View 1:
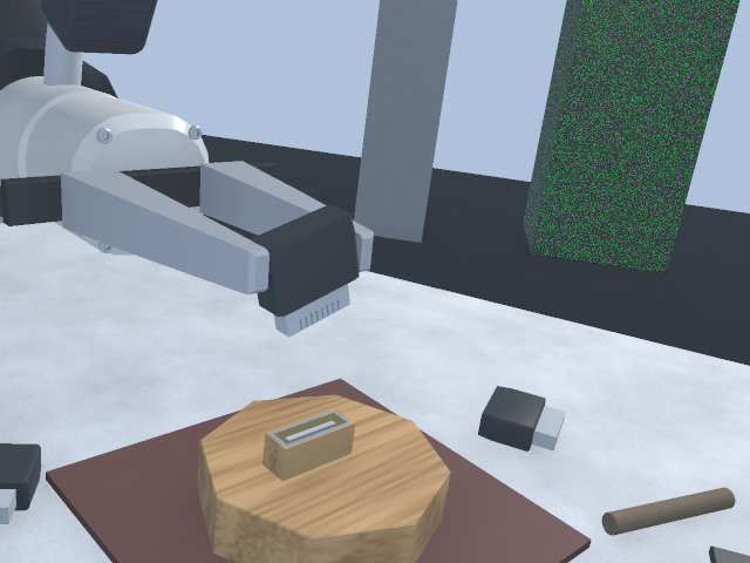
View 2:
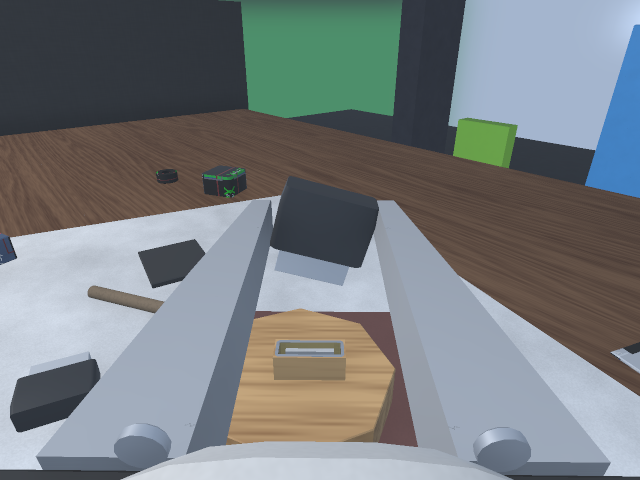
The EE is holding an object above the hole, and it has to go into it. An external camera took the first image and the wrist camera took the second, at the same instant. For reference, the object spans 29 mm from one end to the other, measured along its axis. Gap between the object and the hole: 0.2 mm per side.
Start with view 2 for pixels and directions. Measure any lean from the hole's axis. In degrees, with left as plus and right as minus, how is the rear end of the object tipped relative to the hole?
-15°
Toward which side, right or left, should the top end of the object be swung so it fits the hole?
left
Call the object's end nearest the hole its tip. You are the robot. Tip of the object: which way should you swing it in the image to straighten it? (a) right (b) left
a
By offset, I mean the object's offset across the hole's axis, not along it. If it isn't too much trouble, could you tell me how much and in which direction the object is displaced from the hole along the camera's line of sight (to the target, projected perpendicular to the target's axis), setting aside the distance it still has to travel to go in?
4 mm toward the camera
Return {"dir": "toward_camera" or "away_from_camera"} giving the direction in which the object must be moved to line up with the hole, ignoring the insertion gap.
{"dir": "away_from_camera"}
